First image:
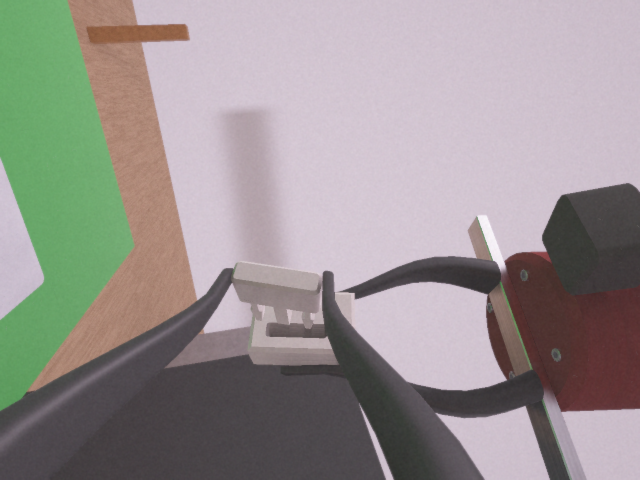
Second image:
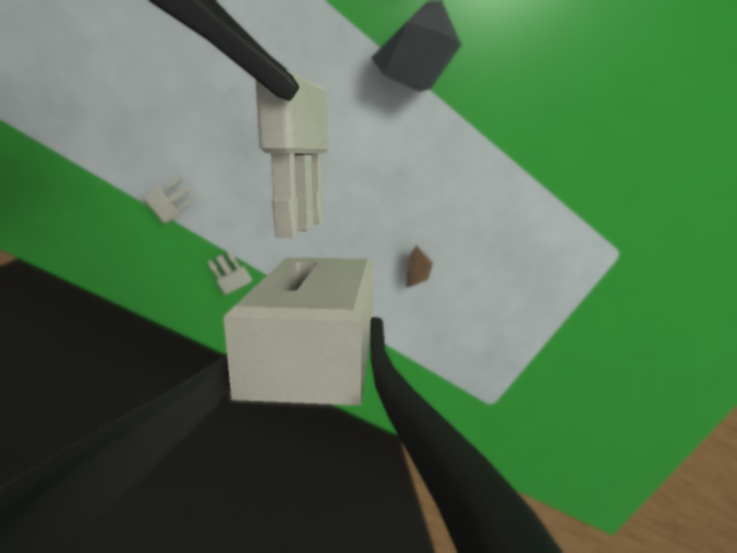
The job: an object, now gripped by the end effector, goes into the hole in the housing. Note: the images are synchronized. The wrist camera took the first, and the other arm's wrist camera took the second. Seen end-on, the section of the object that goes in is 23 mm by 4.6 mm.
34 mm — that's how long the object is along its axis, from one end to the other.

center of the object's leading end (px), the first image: (284, 318)
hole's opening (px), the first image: (296, 330)
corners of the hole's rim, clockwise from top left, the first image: (266, 322), (327, 324), (326, 338), (265, 336)
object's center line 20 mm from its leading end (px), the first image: (280, 295)
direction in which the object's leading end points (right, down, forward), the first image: [-0.01, 0.57, 0.82]
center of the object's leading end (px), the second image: (301, 229)
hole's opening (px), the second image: (296, 274)
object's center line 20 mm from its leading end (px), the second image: (297, 144)
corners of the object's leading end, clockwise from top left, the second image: (274, 237), (306, 222), (323, 223), (294, 238)
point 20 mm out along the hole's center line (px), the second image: (292, 190)
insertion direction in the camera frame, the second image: [0.00, 0.96, 0.27]
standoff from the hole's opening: 10.3 mm
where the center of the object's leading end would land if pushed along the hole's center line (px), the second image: (302, 270)
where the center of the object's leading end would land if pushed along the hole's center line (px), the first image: (286, 328)
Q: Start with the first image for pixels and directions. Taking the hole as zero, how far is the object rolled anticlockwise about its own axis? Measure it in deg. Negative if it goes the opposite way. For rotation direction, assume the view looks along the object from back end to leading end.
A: -8
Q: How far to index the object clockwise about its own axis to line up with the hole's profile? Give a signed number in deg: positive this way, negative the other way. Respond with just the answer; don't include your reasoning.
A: -8
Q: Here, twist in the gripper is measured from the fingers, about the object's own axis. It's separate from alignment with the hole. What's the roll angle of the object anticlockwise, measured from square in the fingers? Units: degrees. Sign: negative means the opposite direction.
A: -8
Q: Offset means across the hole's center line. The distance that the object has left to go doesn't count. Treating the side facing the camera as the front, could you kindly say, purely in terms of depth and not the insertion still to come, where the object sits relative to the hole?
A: Behind it
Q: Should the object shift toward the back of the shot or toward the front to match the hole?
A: Toward the front
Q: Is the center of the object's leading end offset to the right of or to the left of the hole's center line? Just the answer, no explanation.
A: left
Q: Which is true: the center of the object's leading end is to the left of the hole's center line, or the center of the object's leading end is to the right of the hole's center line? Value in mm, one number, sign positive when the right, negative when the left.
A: -3.7
